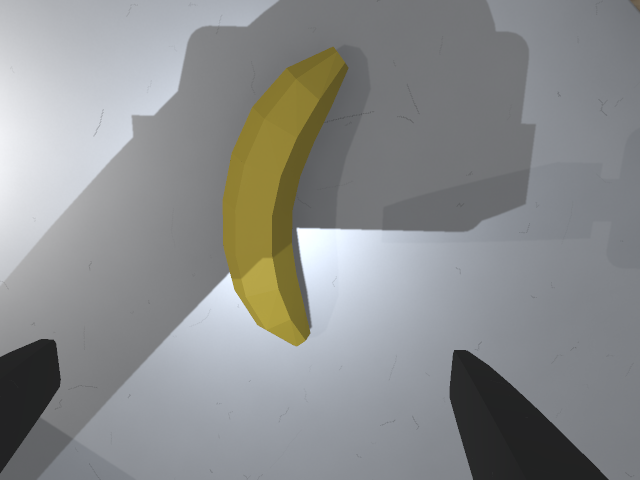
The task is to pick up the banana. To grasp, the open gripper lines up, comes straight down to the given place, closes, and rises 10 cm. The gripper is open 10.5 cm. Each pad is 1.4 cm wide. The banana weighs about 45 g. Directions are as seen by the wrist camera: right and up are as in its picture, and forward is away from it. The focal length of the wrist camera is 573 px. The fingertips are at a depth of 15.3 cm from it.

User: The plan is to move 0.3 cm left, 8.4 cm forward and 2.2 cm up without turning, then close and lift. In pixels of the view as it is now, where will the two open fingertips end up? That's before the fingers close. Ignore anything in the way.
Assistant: [144, 265] and [398, 271]

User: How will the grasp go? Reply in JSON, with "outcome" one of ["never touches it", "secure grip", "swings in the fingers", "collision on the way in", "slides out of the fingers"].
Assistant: {"outcome": "secure grip"}

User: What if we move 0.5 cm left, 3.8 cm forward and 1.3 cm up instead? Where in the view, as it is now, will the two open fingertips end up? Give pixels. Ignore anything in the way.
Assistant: [97, 299] and [411, 307]

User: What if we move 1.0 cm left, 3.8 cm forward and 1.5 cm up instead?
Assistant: [80, 292] and [394, 300]

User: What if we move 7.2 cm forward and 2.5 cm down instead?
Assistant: [141, 387] and [409, 394]

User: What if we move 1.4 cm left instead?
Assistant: [7, 361] and [399, 372]

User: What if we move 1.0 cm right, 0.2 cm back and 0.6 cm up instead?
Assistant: [92, 340] and [490, 351]
